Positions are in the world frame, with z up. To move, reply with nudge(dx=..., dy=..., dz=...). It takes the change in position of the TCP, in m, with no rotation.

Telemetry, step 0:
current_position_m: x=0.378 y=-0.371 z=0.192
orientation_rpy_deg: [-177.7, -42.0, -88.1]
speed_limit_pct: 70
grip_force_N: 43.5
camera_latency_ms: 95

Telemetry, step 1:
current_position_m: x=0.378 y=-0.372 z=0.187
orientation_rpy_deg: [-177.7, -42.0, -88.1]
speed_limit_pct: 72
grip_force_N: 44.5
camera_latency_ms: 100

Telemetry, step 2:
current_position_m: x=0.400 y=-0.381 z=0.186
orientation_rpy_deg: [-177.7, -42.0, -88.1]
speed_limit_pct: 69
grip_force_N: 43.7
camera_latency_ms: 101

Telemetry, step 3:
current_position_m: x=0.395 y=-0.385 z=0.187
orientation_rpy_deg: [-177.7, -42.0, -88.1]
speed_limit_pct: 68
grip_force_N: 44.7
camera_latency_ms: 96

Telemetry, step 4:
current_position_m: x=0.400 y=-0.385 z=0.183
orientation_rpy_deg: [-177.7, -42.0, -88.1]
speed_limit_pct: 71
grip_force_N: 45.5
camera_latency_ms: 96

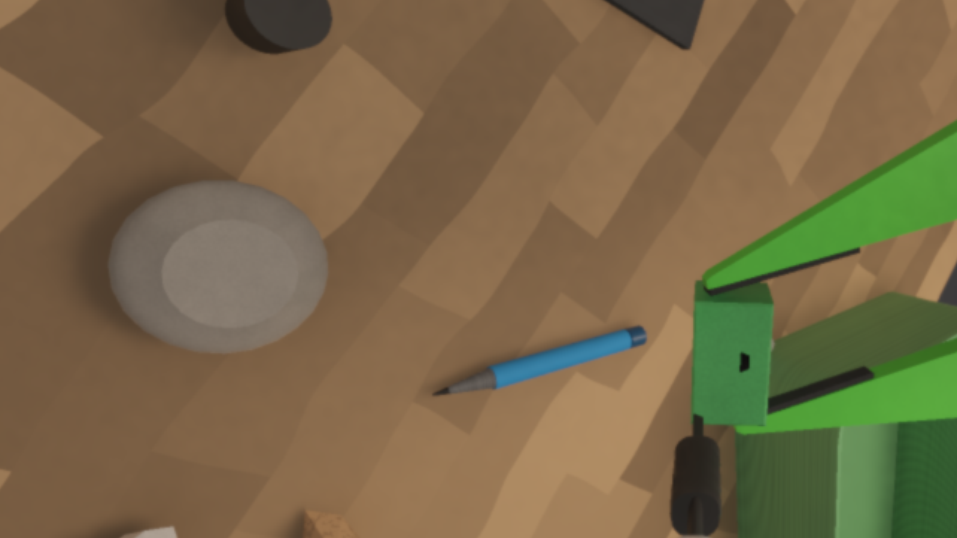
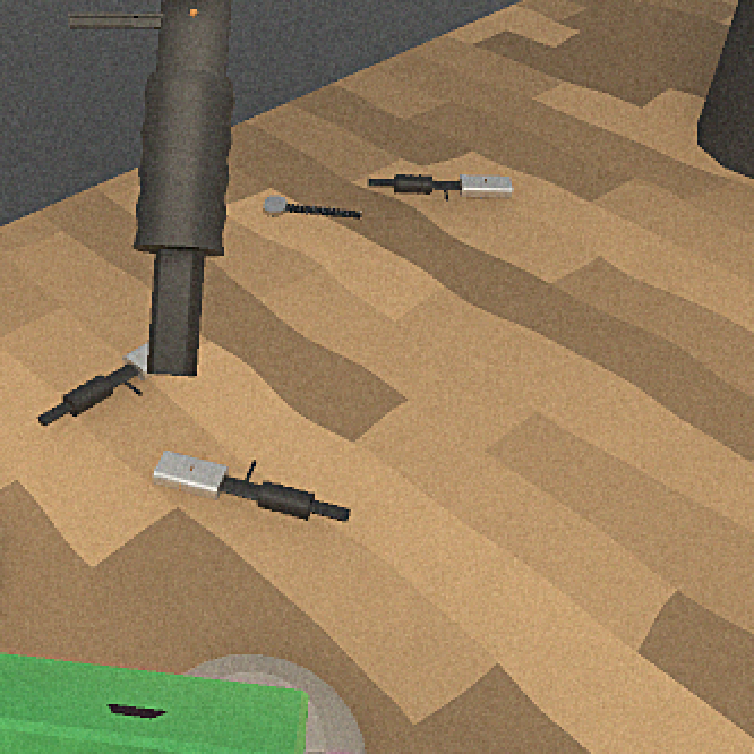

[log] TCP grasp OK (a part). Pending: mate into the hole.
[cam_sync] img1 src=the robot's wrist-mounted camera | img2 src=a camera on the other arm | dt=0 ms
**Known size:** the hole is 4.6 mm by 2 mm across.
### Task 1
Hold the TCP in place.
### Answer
nudge(dx=0.000, dy=0.000, dz=0.000)
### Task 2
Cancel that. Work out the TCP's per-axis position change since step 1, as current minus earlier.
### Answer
x=0.022 y=-0.013 z=-0.004
